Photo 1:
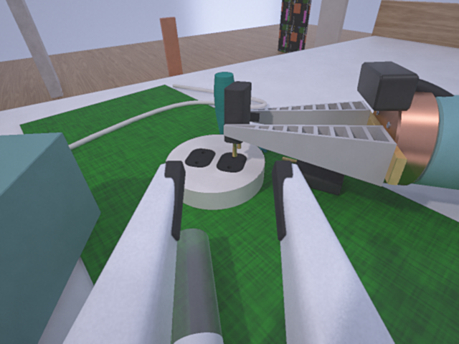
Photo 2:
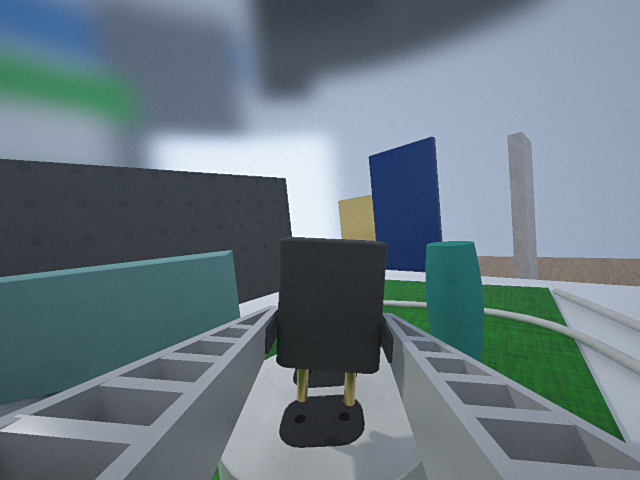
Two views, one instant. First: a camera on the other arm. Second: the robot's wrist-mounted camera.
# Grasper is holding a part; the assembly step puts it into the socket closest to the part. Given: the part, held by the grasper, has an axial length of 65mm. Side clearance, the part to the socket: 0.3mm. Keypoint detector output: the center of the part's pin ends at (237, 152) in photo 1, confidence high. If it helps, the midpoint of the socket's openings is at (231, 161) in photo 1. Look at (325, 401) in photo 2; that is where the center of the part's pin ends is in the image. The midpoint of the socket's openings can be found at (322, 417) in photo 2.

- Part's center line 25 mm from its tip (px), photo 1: (237, 128)
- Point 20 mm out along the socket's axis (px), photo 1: (231, 145)
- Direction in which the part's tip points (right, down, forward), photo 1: [-0.01, 0.87, 0.49]
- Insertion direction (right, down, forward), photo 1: [0.03, 0.80, 0.60]
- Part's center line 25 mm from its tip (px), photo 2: (328, 341)
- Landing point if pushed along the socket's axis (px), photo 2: (328, 426)
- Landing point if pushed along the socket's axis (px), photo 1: (237, 161)
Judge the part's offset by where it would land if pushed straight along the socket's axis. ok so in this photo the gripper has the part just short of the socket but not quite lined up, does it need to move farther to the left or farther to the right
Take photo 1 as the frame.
farther to the left
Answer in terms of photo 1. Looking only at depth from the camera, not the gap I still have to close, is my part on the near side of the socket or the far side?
It's on the far side.
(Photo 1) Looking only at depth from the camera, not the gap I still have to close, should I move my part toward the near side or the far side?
Toward the near side.
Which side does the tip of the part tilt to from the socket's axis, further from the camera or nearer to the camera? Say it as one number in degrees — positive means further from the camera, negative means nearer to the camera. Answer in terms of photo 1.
-8
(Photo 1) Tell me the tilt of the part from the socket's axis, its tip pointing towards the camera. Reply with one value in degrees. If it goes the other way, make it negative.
8
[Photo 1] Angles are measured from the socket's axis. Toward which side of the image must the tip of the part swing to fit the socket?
Right
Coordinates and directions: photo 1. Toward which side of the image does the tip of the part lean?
Left
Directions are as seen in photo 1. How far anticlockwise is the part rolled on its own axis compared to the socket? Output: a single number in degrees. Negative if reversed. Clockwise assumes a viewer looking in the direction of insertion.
0
